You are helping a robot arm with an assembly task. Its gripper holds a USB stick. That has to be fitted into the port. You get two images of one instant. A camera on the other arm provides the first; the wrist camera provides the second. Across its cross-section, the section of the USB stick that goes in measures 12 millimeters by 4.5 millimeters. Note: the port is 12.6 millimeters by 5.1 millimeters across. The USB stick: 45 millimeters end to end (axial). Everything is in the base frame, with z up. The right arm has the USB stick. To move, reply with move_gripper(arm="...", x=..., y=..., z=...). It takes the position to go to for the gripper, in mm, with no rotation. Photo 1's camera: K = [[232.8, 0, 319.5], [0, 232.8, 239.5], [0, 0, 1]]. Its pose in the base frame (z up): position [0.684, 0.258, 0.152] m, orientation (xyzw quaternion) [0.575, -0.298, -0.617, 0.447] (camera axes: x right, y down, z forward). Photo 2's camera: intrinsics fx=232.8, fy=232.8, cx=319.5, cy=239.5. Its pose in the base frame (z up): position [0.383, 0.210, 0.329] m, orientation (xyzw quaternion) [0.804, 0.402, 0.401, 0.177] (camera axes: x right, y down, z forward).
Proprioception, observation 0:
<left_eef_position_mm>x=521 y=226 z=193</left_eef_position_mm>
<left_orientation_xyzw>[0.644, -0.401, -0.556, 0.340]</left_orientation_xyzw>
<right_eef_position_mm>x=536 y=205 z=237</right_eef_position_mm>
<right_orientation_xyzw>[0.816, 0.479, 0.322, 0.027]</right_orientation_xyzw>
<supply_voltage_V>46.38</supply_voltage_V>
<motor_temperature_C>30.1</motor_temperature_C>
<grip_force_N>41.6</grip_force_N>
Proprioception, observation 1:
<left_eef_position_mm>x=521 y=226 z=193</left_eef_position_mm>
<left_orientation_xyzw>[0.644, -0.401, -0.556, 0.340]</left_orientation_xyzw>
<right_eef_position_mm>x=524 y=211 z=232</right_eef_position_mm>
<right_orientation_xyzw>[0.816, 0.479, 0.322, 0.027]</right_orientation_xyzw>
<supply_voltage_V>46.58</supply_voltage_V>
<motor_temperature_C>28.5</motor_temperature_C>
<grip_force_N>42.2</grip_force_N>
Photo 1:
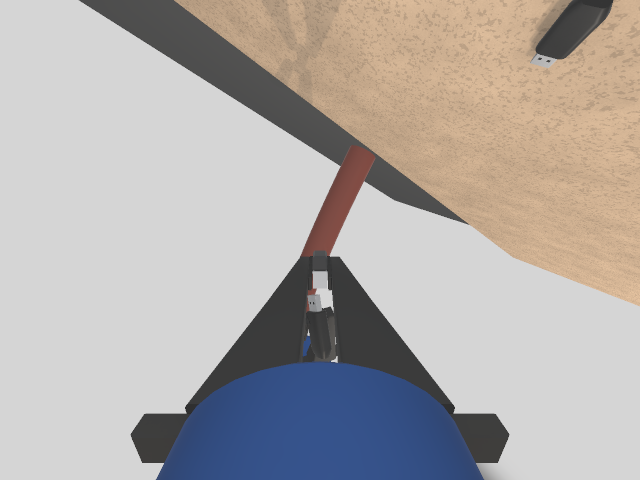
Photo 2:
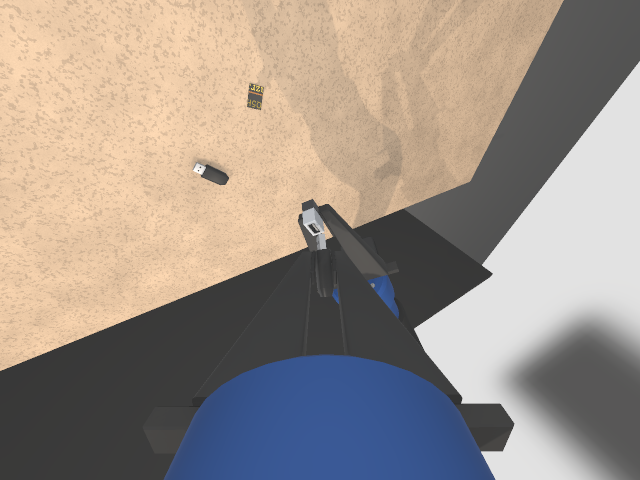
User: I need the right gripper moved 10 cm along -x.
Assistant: move_gripper(arm="right", x=424, y=211, z=232)
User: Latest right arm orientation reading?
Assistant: [0.816, 0.479, 0.322, 0.027]
